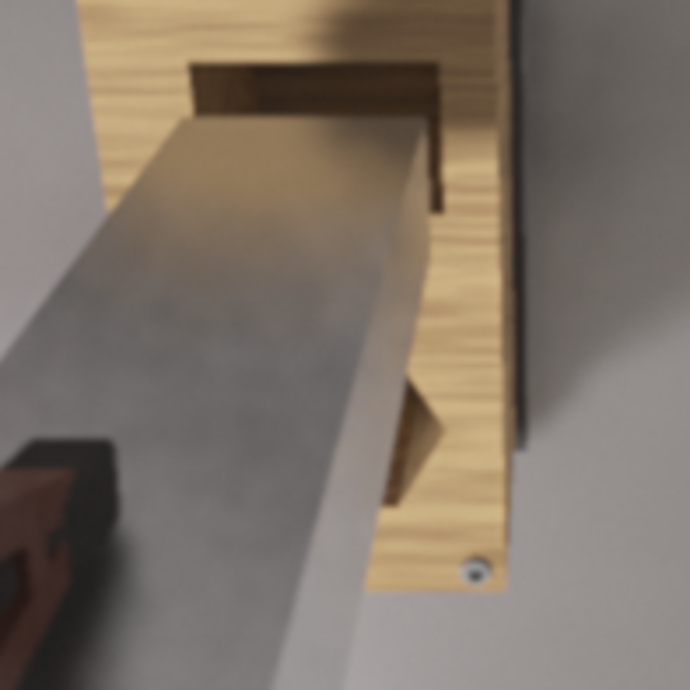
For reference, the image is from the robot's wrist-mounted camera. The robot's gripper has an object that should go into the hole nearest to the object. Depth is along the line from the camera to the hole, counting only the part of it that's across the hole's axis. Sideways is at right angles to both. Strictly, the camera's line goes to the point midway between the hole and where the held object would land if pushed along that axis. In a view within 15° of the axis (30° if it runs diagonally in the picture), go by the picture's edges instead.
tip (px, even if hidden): [310, 184]
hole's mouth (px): [319, 139]
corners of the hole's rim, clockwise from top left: [186, 60], [439, 60], [445, 215], [204, 215]
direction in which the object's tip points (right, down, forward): [0.00, -0.42, 0.91]
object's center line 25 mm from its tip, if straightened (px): [280, 253]
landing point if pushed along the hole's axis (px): [329, 142]
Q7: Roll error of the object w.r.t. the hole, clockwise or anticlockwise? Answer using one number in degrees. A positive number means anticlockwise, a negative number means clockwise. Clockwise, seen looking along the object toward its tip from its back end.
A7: 0
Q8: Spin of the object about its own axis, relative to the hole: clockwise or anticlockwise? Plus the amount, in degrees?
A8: 0°
